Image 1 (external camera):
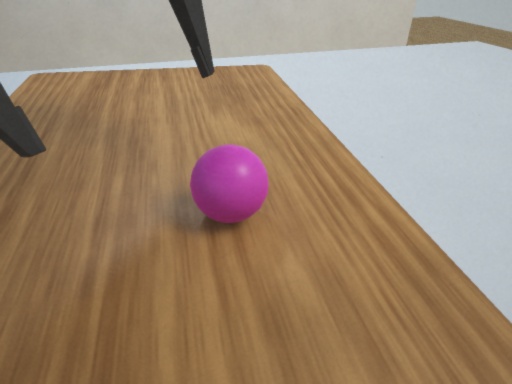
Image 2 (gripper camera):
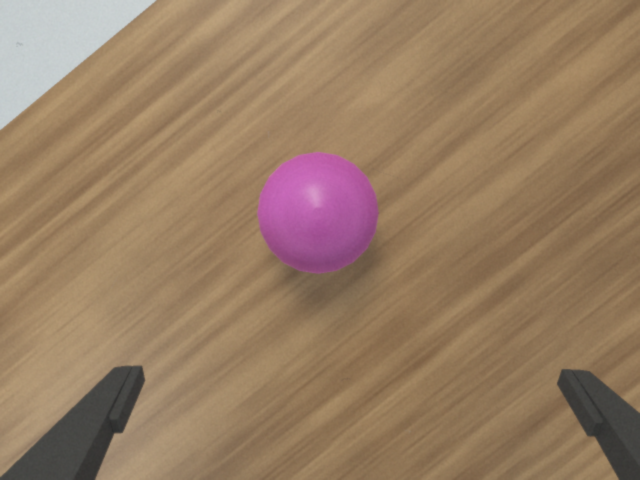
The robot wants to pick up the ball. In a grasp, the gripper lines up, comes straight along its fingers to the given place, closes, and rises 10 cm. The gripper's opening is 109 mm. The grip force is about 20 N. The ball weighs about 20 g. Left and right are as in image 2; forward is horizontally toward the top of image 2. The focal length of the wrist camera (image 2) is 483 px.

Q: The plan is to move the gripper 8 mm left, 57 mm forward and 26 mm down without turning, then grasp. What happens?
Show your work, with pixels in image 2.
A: Open fingertips: (146, 163) and (497, 167)
Their height above the table: 30 mm
Way in: clear.
The fingers overlap it by 10 mm from their tips.
They meet a corner or a slope.
That's too steep for friction to hold.
Answer: It slips out as the fingers close.

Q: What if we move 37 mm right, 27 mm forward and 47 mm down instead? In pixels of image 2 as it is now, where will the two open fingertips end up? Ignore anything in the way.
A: (294, 253) and (598, 256)

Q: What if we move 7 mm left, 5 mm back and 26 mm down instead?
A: (152, 360) and (495, 363)
